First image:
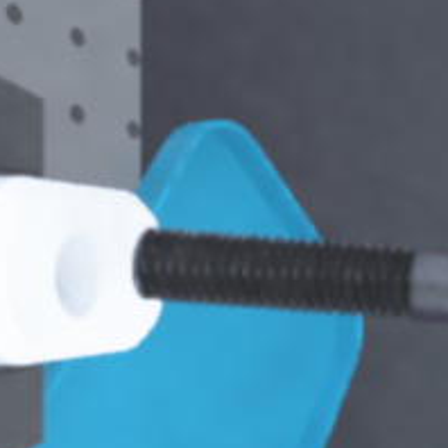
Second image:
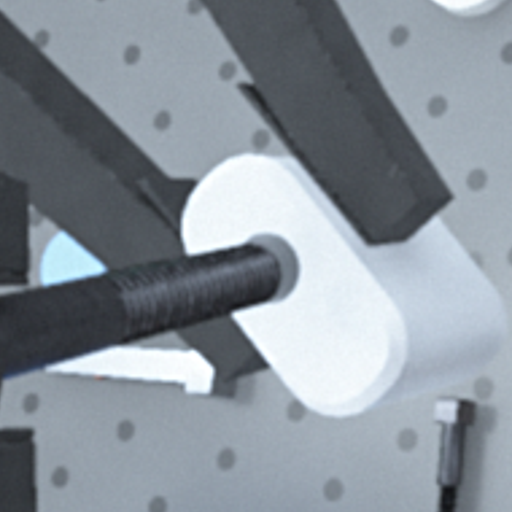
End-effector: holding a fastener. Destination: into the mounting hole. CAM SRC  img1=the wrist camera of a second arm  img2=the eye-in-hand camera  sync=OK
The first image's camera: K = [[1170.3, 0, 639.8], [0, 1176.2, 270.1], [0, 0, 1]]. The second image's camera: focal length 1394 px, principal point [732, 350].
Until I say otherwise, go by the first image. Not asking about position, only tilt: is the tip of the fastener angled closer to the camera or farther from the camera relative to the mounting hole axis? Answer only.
closer

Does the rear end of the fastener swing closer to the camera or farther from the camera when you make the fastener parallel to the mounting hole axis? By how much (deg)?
4° closer

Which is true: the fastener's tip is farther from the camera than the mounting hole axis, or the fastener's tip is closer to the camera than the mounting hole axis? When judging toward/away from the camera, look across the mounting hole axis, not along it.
farther

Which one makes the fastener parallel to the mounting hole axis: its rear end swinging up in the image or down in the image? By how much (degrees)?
4° up

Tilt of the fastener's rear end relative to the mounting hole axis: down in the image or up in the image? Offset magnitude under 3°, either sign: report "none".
down
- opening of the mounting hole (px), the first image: [78, 275]
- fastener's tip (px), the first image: [145, 263]
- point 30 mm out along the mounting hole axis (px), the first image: [364, 275]
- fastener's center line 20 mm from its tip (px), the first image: [336, 278]
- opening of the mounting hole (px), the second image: [267, 268]
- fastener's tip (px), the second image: [254, 273]
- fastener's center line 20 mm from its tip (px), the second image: [148, 300]
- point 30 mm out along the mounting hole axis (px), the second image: [111, 279]
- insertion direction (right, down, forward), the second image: [0.21, -0.10, 0.97]
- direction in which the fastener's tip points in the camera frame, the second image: [0.23, -0.19, 0.95]
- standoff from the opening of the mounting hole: 6.3 mm
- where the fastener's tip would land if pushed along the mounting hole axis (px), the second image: [282, 271]
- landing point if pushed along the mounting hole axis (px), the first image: [86, 263]

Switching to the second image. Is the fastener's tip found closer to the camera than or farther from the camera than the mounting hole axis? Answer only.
closer

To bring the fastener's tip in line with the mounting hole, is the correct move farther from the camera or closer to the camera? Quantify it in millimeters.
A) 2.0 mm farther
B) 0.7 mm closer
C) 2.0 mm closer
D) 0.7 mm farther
A
